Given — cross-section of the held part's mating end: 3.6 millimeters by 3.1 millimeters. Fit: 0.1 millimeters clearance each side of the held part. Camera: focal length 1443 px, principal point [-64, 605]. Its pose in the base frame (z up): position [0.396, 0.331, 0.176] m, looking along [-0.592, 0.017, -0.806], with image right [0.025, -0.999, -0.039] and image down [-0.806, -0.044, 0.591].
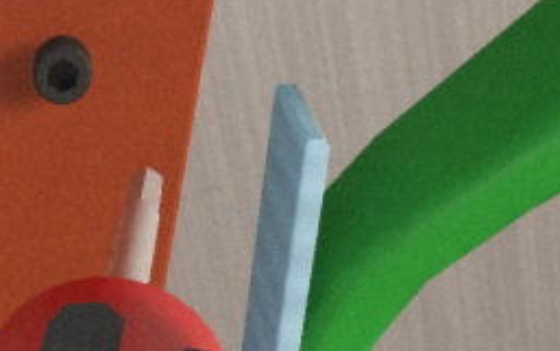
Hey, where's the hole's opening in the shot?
[63, 76]
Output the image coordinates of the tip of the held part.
[146, 184]
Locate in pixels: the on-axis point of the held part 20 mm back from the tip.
[132, 255]
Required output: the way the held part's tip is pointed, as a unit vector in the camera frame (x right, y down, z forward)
[0.18, -0.55, 0.81]
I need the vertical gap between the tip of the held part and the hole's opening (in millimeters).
23.7
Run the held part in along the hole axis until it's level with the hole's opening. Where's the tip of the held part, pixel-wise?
[129, 109]
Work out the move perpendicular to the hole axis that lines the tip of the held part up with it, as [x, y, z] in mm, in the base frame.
[3.4, 7.8, 0.0]
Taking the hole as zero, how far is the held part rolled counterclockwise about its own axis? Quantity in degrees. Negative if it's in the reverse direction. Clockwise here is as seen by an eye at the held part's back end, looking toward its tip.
4
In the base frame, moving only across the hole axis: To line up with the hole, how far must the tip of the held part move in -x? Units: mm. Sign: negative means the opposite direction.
-3.4
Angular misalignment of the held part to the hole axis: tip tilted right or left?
Right
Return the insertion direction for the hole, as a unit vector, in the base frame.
[0.00, 0.00, -1.00]
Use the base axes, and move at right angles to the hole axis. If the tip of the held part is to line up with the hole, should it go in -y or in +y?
+y
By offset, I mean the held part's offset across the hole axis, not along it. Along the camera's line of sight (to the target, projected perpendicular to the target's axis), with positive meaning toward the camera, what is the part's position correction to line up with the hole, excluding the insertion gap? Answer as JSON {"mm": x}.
{"mm": 5.2}
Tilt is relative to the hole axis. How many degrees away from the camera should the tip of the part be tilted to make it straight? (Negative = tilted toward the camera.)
-4°
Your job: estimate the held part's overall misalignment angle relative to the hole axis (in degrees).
8
